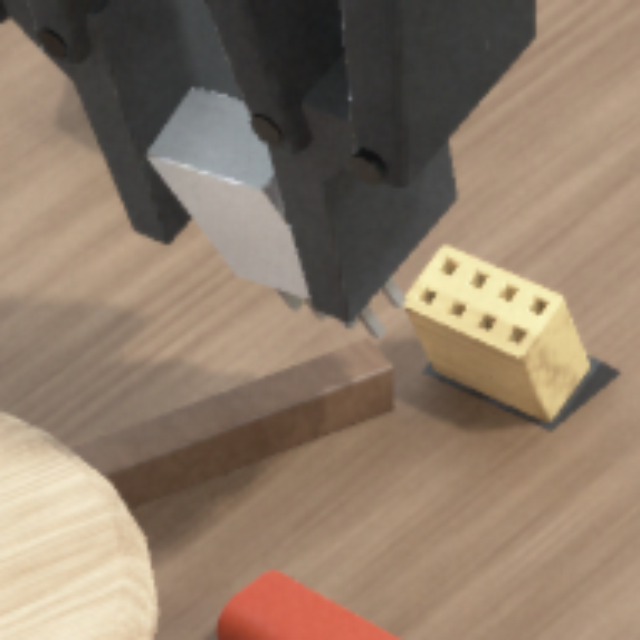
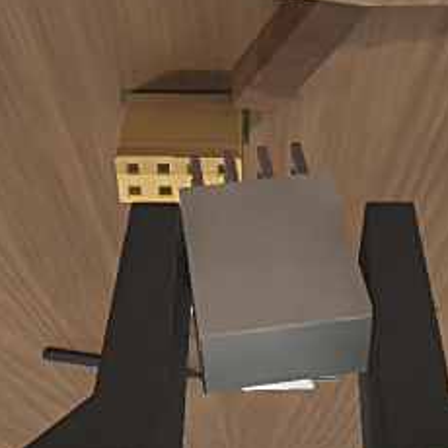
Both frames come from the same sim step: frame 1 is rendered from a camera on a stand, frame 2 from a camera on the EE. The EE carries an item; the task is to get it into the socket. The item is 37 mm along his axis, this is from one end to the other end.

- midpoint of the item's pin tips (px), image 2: [245, 164]
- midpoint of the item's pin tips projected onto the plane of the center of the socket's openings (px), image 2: [246, 125]
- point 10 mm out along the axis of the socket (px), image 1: [463, 259]
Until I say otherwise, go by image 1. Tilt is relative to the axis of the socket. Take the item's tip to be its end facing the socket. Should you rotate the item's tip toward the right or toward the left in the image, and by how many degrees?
Toward the left, 7°
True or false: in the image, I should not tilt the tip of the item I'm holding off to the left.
False
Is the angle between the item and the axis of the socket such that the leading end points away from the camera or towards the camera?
towards
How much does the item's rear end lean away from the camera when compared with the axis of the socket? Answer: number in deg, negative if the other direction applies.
7
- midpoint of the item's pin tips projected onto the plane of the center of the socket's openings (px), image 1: [366, 341]
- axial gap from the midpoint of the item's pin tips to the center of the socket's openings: 9.3 mm
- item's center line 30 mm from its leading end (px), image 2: [278, 313]
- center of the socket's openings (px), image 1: [481, 300]
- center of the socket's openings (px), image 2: [179, 180]
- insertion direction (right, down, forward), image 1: [0.35, 0.38, 0.85]
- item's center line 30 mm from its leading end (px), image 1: [250, 170]
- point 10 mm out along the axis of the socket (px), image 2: [175, 223]
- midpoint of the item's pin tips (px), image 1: [347, 304]
